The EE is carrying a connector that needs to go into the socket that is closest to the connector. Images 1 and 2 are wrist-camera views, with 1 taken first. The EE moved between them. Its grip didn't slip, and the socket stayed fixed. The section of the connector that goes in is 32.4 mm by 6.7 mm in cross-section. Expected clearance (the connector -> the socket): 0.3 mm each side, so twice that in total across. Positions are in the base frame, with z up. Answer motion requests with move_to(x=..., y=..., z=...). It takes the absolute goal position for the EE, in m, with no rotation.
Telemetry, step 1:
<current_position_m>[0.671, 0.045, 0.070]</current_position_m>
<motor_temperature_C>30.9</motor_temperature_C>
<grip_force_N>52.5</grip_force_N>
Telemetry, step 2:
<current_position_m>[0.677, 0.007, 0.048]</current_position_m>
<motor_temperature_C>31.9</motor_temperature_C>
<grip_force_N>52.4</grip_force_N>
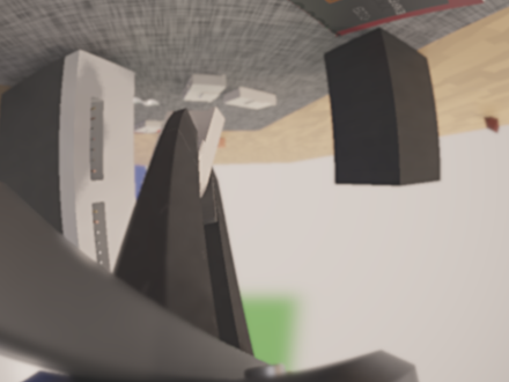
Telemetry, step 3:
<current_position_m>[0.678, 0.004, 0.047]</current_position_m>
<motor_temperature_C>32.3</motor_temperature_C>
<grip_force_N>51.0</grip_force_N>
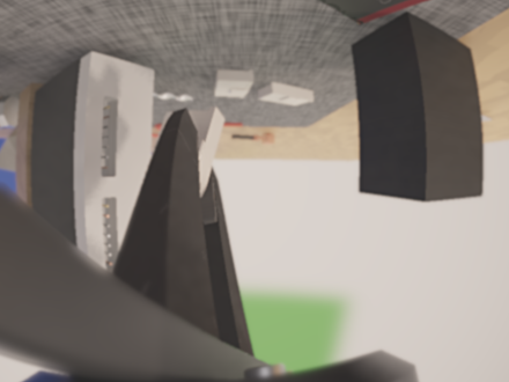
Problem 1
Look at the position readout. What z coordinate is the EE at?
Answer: 0.047
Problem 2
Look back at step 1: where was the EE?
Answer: [0.671, 0.045, 0.070]
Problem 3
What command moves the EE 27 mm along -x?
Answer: move_to(x=0.651, y=0.004, z=0.047)
